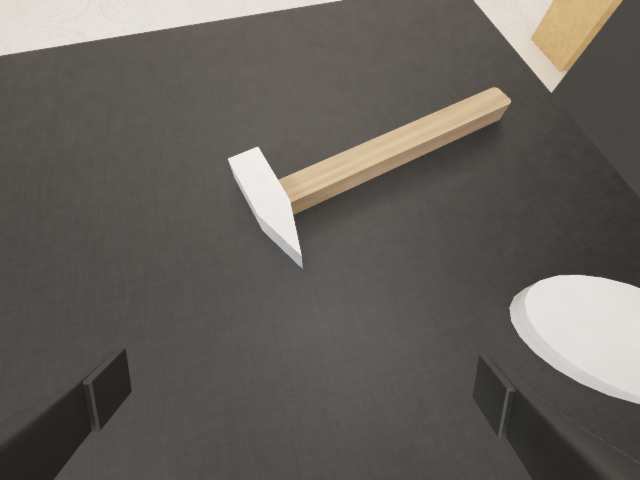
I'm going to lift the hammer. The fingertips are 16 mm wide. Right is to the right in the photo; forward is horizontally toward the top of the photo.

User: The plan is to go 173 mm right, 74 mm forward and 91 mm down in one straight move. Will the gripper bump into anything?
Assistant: No.
